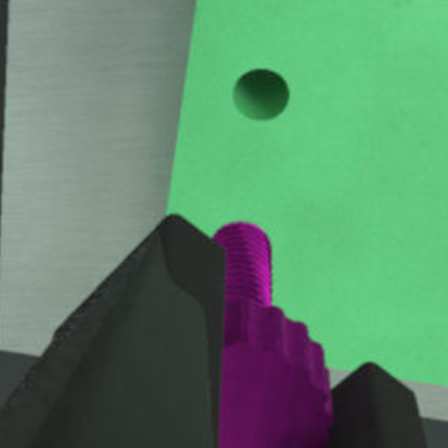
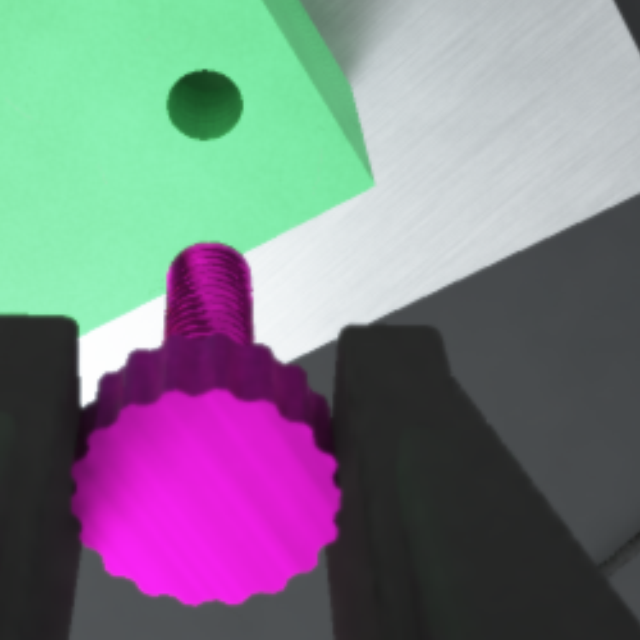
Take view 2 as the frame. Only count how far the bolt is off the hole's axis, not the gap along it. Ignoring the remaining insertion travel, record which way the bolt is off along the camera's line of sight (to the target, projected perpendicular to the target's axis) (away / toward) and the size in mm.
Toward, 2 mm

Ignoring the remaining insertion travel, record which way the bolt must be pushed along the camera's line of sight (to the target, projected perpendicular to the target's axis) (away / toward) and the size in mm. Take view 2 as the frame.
Away, 2 mm

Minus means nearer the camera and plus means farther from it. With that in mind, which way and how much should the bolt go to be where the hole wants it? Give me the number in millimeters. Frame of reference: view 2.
+2 mm

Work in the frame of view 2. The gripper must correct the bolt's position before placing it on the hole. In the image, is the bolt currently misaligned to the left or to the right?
To the right
